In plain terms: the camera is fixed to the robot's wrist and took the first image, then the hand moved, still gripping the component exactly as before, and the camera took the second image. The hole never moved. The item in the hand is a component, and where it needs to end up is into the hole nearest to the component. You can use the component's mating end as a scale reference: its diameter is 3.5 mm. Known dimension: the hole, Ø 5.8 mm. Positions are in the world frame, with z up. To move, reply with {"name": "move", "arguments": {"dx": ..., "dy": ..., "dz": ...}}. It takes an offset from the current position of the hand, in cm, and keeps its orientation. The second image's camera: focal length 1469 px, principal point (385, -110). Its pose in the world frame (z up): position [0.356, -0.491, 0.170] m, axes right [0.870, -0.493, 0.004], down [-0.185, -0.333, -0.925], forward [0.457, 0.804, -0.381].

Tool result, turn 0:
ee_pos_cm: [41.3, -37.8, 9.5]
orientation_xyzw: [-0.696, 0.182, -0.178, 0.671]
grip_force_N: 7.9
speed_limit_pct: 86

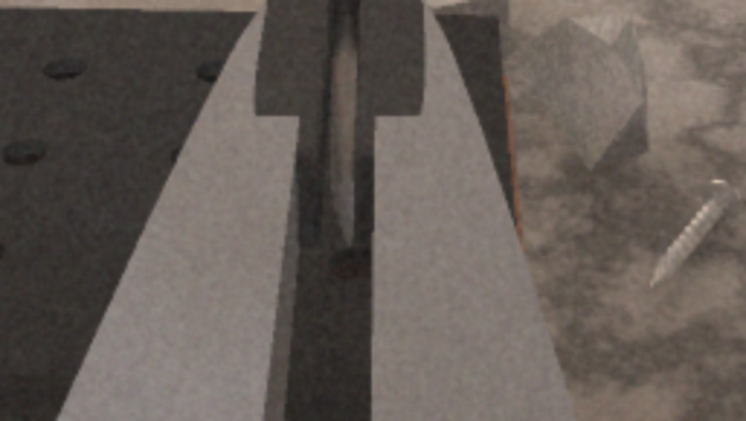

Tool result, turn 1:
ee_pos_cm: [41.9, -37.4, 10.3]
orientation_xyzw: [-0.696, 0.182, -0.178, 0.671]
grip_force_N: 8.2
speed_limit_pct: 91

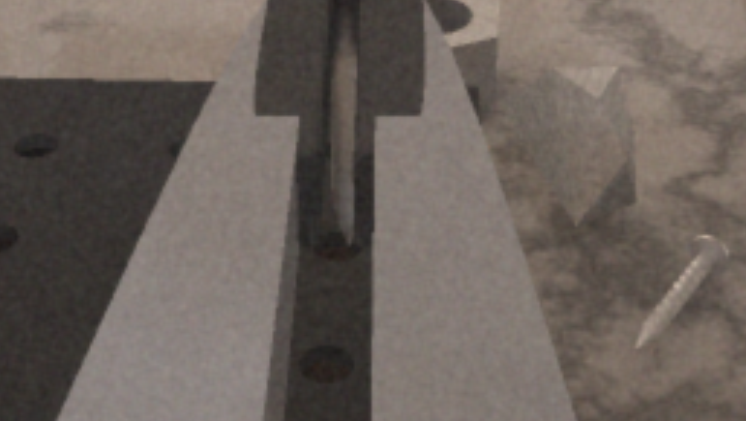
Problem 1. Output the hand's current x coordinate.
41.9
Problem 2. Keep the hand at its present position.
{"name": "move", "arguments": {"dx": 0.0, "dy": 0.0, "dz": 0.0}}
